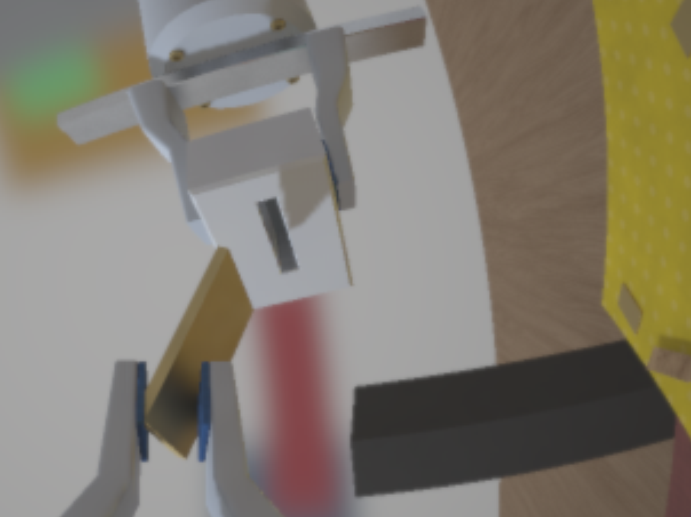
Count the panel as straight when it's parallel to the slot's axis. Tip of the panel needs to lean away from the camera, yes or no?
Yes
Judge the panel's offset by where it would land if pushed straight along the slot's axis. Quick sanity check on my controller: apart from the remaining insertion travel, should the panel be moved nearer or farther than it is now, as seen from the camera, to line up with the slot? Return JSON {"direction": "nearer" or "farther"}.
{"direction": "farther"}
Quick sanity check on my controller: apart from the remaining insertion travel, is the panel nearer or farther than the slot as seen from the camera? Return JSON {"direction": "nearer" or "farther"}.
{"direction": "nearer"}
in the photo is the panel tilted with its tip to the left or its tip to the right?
right
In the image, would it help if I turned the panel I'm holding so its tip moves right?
No
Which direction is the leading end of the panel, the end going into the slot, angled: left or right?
right
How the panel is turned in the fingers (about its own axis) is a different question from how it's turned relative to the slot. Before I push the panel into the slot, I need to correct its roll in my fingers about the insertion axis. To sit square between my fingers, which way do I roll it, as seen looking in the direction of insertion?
Clockwise
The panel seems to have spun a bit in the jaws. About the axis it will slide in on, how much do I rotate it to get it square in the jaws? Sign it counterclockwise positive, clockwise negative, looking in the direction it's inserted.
-21°
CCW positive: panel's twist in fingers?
+21°
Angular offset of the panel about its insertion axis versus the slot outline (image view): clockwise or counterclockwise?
clockwise
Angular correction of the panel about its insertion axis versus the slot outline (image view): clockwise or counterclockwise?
counterclockwise
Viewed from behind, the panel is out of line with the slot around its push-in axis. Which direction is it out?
Clockwise
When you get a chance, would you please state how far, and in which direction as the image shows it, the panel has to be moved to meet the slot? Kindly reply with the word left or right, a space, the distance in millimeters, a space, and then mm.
right 12 mm
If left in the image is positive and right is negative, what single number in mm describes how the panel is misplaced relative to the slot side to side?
+12 mm
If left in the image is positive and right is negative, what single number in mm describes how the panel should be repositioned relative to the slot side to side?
-12 mm
